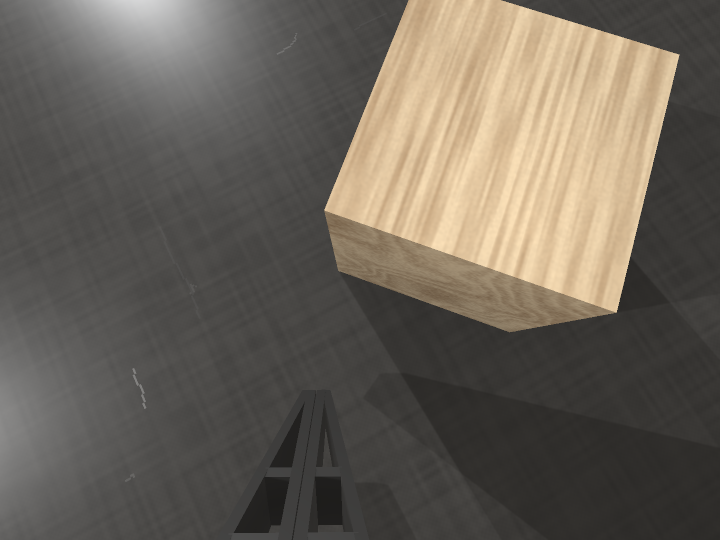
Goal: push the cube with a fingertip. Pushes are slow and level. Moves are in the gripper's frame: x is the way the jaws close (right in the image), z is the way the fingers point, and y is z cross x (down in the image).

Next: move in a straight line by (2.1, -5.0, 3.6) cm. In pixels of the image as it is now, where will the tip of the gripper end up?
(398, 158)

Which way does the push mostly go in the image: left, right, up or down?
up

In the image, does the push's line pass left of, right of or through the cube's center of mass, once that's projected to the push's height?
Left of it

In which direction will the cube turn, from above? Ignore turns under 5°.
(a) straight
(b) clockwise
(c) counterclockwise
b
